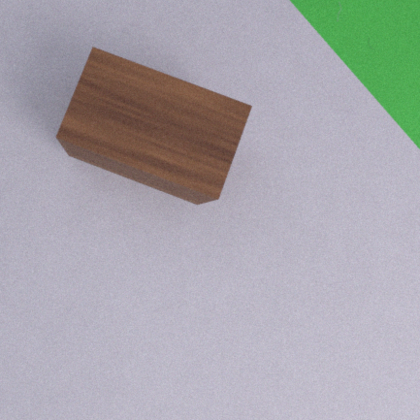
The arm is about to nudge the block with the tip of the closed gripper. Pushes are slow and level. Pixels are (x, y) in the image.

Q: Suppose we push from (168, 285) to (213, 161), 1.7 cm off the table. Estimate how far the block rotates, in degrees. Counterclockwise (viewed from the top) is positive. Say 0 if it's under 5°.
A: 34
